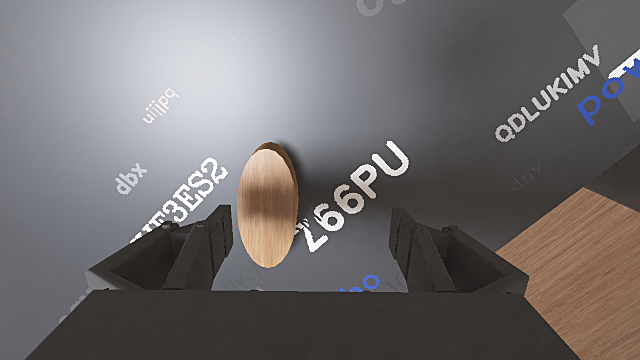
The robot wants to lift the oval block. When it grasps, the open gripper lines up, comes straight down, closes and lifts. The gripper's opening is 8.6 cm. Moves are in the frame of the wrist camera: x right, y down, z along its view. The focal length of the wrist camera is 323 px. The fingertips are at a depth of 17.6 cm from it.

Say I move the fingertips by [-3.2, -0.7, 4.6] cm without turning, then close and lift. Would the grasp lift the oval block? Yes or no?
Yes
